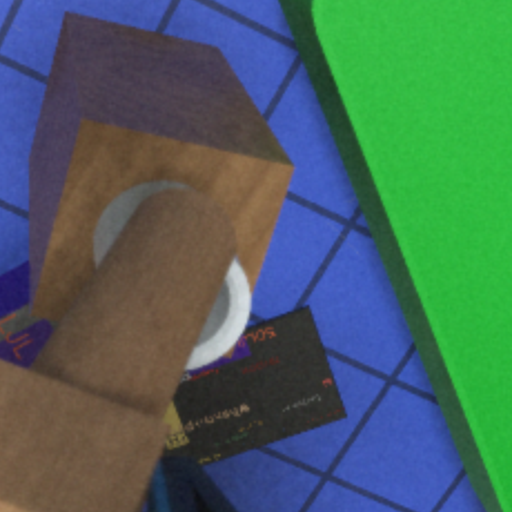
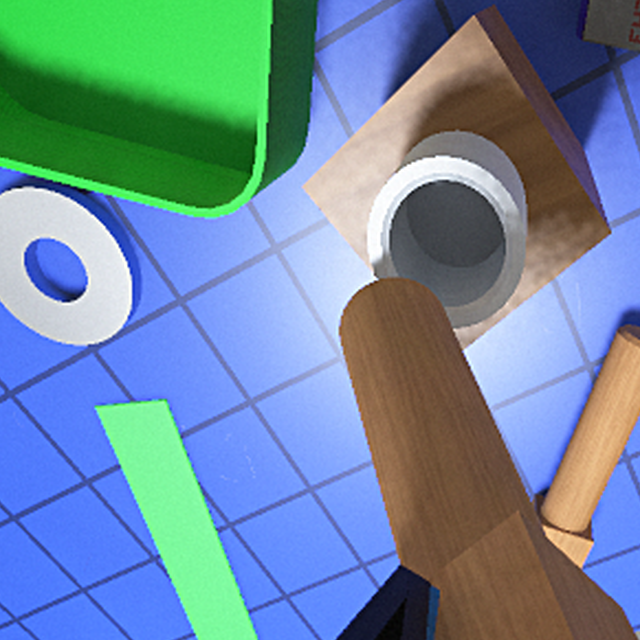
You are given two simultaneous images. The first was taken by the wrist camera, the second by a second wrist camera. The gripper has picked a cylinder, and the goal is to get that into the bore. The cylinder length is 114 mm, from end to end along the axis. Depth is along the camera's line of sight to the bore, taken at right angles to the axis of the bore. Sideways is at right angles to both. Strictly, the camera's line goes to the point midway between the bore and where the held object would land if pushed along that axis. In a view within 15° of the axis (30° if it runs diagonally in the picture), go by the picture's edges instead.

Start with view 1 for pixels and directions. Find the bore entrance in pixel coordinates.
(176, 305)

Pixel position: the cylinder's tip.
(183, 235)

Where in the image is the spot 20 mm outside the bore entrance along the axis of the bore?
(187, 348)

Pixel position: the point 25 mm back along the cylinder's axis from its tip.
(154, 287)

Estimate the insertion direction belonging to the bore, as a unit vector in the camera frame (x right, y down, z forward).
[0.00, -0.39, 0.92]

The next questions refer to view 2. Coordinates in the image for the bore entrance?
(446, 248)

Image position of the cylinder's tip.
(392, 327)

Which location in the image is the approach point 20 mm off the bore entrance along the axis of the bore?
(438, 275)

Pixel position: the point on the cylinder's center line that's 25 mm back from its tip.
(415, 391)

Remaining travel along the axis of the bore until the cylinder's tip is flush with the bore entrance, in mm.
5 mm

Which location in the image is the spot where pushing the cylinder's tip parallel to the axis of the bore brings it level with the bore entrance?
(395, 319)

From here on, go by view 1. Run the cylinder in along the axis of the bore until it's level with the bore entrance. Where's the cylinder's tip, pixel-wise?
(180, 226)

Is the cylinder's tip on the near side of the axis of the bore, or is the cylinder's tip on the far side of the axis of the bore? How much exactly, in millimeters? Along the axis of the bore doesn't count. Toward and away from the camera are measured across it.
17 mm to the near side

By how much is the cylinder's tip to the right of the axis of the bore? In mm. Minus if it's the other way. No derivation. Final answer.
6

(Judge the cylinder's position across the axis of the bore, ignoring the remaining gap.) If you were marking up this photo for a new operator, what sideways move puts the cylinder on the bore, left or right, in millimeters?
Left, 6 mm

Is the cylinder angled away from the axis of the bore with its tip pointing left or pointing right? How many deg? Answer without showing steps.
19° right

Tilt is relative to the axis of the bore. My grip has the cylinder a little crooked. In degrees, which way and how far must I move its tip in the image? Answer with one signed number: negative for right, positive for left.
19°

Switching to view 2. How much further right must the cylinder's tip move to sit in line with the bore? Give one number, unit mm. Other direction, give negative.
5

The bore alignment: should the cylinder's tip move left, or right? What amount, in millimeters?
5 mm right

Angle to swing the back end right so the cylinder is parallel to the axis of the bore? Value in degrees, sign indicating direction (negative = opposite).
-19
